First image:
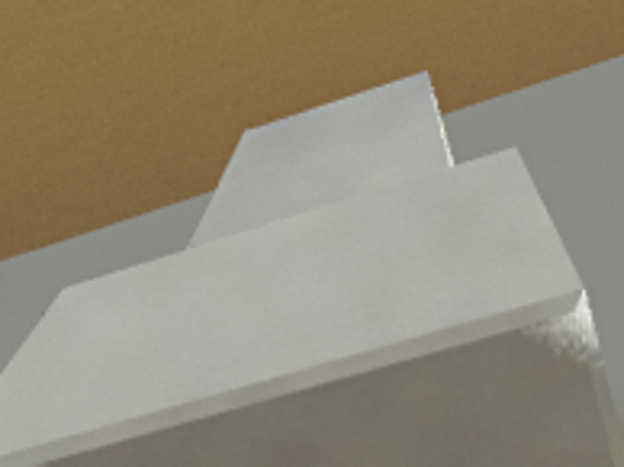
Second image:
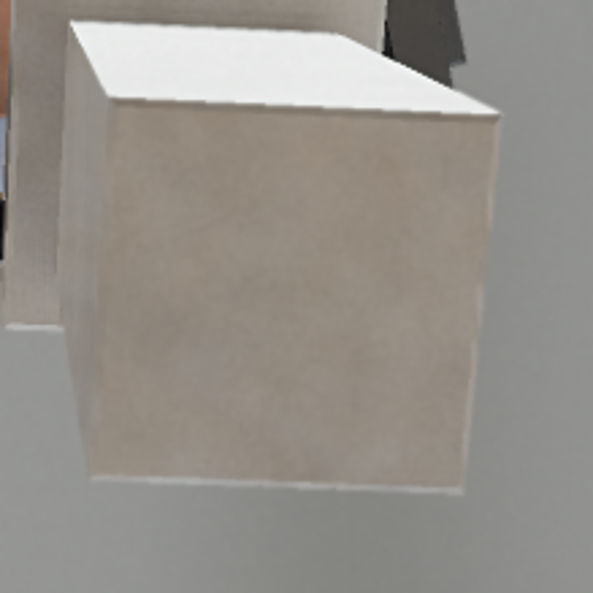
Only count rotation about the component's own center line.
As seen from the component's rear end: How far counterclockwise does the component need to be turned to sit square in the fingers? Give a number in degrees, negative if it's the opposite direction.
-18
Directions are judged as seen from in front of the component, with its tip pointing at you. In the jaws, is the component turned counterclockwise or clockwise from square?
Clockwise
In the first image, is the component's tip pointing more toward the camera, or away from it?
Away
